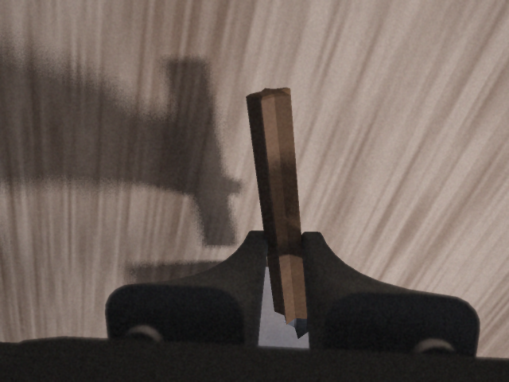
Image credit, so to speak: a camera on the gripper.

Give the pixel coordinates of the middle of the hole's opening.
(304, 322)

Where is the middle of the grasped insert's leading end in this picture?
(292, 312)

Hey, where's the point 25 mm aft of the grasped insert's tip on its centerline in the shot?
(286, 254)

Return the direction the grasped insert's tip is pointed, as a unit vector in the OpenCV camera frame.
[0.12, 0.88, 0.46]

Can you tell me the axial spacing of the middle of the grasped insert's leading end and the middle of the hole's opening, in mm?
8

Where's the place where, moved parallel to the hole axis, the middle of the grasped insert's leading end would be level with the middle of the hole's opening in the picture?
(291, 328)

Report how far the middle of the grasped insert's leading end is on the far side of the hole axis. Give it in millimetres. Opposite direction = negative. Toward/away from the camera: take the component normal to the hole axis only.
-3

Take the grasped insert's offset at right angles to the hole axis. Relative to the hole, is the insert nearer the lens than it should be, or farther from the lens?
Nearer

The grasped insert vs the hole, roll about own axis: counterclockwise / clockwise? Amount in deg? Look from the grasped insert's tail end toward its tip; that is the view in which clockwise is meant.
0°

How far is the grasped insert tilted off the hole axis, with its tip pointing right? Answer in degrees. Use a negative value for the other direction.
5
